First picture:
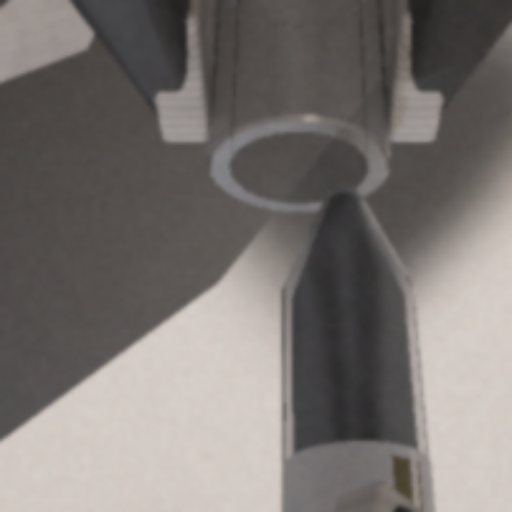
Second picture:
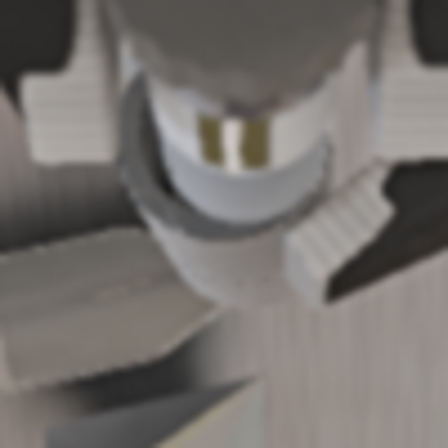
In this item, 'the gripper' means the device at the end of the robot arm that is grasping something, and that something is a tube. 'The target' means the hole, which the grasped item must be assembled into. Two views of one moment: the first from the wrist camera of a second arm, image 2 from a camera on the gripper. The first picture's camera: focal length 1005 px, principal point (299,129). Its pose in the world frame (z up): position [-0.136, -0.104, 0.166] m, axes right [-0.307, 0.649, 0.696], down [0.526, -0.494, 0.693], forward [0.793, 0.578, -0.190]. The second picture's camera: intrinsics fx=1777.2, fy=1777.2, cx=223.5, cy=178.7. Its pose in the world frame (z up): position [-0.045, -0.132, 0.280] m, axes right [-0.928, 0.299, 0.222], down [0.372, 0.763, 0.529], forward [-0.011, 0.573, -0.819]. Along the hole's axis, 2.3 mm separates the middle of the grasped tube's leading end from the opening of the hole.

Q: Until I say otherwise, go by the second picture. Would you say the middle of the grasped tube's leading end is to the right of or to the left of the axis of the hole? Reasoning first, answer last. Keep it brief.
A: Leading end at (245,174), hole at (222,133)
Gap along the axis ≈ 2.3 mm
Pushed straight in, it lands at (246,179)
Its miss has a component of 24.5 px right
Scale that way ≈ 11.27 px/mm
Offset = 24.5 / 11.27 = 2.2 mm
=> Right
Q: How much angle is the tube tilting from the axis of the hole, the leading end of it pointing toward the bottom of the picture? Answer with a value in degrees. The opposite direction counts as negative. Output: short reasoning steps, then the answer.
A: Leading end at (245,174)
30 mm back along its center line: (244,79)
If it were straight, that would be at (221,89)
The difference has a component of 10.4 px toward the top of the picture
At about 13.74 px/mm, that's 10.4 / 13.74 = 0.8 mm
Its rear end leans asin(0.8 / 30) = 2° that way, so its leading end points toward the bottom of the picture
=> 2
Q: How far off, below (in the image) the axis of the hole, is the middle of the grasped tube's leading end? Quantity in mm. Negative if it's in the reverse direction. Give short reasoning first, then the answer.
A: Leading end at (245,174), hole at (222,133)
Gap along the axis ≈ 2.3 mm
Pushed straight in, it lands at (246,179)
Its miss has a component of 47.0 px toward the bottom of the picture
Scale that way ≈ 11.04 px/mm
Offset = 47.0 / 11.04 = 4.3 mm
=> 4.3
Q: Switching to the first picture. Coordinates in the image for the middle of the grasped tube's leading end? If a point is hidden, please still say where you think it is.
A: (342,193)
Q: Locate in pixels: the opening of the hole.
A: (299,169)
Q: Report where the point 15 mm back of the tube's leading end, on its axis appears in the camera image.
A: (349,322)
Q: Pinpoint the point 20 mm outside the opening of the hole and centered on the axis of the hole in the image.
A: (299,347)
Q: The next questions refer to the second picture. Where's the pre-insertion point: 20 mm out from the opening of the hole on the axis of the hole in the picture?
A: (204,76)
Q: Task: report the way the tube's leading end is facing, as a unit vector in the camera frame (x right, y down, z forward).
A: [0.01, 0.22, 0.97]
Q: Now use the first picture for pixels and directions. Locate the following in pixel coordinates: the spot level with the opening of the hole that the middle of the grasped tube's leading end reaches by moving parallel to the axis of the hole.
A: (342,174)
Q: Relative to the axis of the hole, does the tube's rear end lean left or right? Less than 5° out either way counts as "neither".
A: neither
